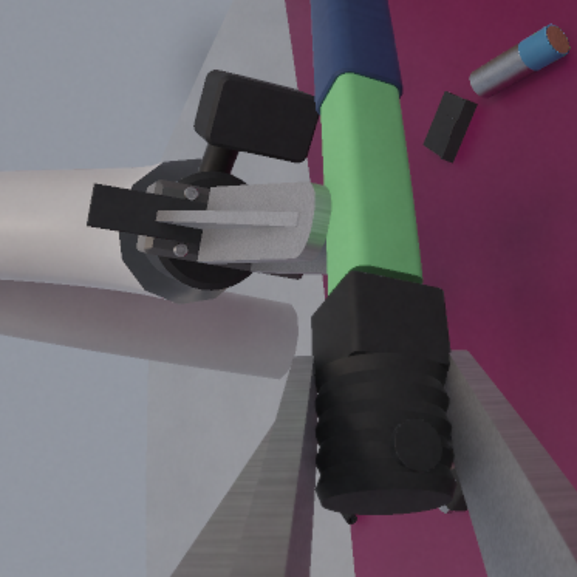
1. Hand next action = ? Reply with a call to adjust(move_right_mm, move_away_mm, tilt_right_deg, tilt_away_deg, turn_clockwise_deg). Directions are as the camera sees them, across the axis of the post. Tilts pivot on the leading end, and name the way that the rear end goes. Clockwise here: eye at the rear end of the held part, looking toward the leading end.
adjust(0.1, 0.0, 0, 1, 0)
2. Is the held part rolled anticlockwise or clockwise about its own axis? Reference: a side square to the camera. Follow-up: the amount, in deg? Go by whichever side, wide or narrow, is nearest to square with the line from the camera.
Clockwise, 28°
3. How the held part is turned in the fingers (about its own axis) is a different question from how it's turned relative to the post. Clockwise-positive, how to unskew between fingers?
-25°
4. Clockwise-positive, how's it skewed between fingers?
+25°
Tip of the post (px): (375, 289)
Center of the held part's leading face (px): (375, 303)
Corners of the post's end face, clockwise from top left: (355, 262), (428, 277), (391, 312), (323, 300)
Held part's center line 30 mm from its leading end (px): (385, 466)
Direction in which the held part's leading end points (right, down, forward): [0.01, -0.91, 0.42]
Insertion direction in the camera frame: [0.01, -0.91, 0.41]
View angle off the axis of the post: 61°
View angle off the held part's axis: 61°
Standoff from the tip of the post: 2.9 mm
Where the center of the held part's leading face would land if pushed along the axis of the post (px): (374, 289)
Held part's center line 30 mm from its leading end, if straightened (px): (384, 466)
